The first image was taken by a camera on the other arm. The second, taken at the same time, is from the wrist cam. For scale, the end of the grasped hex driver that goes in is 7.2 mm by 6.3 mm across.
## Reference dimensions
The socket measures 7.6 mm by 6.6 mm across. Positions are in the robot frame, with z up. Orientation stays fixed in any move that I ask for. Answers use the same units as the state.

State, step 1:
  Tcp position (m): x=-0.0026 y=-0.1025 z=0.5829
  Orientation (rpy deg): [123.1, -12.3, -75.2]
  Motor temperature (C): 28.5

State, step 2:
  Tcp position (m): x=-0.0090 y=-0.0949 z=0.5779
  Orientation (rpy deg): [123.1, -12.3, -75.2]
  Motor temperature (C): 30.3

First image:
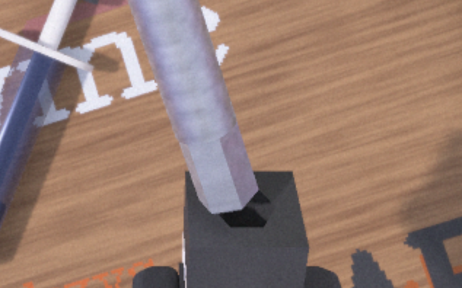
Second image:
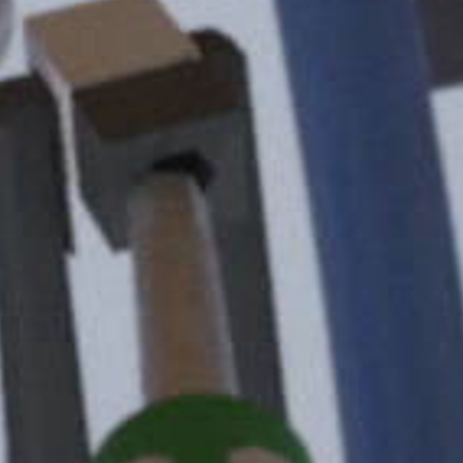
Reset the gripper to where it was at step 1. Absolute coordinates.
x=-0.0026 y=-0.1025 z=0.5829
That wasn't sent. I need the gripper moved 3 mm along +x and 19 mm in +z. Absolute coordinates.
x=-0.0060 y=-0.0949 z=0.5969
